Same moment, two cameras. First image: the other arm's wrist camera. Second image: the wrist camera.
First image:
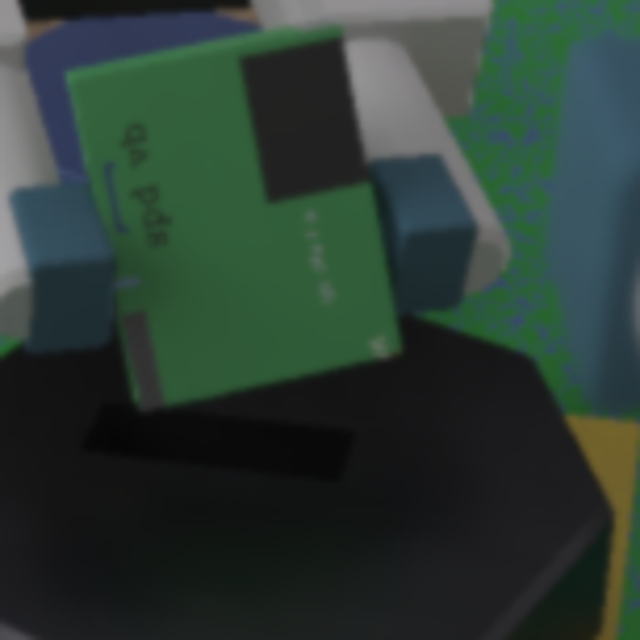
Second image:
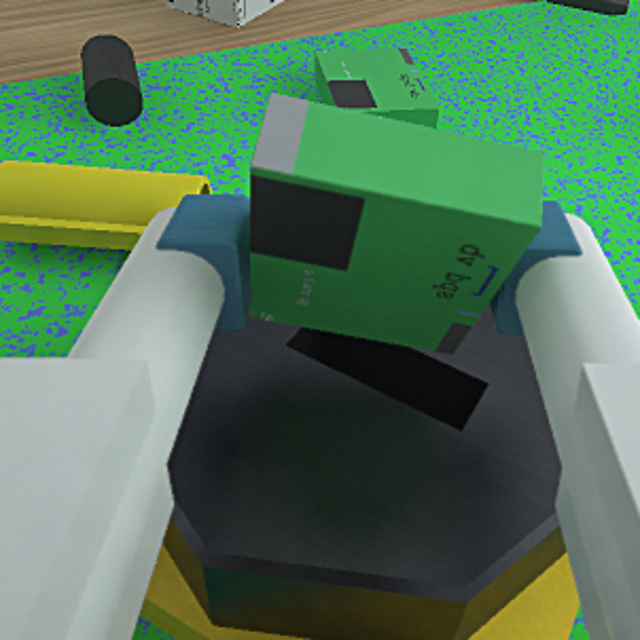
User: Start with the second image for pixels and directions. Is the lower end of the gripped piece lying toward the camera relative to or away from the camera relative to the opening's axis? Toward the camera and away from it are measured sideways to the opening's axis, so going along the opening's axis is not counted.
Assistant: away

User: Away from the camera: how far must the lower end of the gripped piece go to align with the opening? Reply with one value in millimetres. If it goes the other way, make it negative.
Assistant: -2.1

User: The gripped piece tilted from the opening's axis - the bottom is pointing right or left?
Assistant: left

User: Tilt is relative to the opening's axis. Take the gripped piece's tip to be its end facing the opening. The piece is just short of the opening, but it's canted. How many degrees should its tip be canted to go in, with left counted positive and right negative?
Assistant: -6°

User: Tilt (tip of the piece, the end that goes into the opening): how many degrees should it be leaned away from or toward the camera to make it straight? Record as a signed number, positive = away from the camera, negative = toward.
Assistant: -20°

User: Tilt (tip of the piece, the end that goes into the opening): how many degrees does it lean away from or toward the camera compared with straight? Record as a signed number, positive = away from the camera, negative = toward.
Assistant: 20°

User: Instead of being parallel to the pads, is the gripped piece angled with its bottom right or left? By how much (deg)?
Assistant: left, 8°

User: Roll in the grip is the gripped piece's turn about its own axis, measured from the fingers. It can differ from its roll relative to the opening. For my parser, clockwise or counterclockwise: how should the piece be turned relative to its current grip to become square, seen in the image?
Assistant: counterclockwise

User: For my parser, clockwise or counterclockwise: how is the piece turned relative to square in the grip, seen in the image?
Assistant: clockwise

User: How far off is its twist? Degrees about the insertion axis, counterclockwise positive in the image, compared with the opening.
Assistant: +24
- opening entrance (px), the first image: (218, 440)
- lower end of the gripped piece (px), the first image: (265, 373)
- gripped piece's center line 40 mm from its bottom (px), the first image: (201, 50)
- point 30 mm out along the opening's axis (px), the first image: (212, 232)
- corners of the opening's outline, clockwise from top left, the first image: (104, 400), (356, 430), (339, 483), (78, 450)
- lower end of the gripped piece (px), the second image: (357, 306)
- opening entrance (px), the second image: (386, 364)
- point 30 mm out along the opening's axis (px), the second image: (405, 224)
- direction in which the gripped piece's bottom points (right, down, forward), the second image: [-0.18, 0.44, 0.88]
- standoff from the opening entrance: 10.7 mm
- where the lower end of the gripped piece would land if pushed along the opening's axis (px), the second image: (354, 351)
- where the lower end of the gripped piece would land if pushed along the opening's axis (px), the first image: (266, 444)

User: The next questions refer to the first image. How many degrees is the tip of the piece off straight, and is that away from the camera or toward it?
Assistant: 19°, toward the camera
